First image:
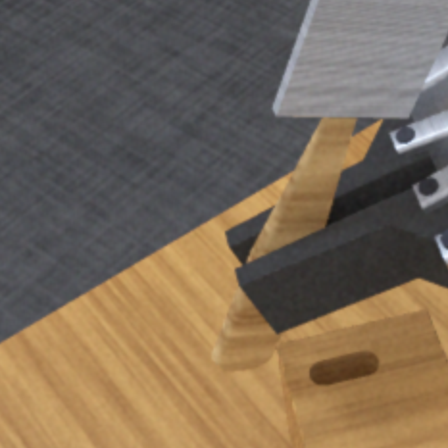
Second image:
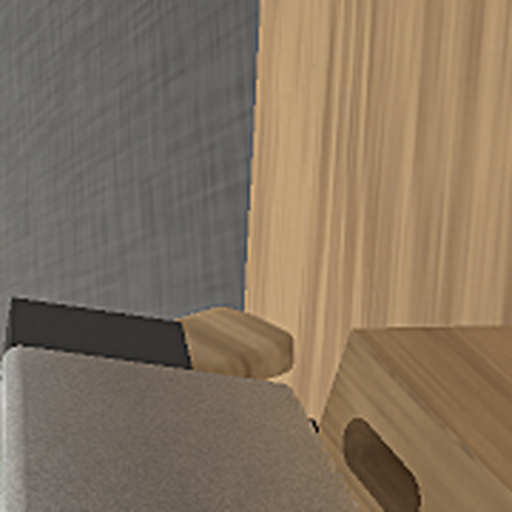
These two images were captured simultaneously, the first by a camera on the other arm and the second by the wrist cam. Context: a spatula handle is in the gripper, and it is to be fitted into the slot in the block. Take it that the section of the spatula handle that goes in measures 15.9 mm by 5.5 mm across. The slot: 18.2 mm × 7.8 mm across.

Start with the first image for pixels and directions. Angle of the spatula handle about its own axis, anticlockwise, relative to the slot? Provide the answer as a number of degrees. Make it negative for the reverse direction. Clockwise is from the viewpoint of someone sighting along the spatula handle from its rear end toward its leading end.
+5.6

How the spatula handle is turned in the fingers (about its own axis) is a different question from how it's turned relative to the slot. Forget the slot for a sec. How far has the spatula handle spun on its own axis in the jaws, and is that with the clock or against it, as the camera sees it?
5.6 degrees against the clock

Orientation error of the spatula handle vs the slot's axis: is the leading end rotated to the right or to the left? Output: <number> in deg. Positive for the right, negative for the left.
-21.5

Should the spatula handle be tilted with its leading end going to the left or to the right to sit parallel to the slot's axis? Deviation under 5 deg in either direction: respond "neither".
right

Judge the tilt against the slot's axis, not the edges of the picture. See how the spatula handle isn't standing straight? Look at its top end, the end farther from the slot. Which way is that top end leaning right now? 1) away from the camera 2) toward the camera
1

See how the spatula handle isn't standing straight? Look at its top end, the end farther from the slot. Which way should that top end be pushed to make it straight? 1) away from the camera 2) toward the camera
2
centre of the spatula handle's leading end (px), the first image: (237, 365)
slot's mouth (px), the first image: (344, 368)
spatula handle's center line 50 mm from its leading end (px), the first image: (295, 226)
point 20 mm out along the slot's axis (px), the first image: (340, 320)
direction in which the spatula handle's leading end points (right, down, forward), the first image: [-0.29, 0.70, 0.66]
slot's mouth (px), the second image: (379, 470)
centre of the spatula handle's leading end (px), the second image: (269, 333)
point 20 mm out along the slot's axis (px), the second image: (244, 481)
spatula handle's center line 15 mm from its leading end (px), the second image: (197, 357)
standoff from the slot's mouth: 5 mm
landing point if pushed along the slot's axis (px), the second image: (296, 333)
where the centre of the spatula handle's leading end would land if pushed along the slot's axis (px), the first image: (239, 376)

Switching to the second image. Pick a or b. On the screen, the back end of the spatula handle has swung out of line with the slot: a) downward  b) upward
a

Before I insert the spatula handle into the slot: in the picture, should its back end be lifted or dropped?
Lifted
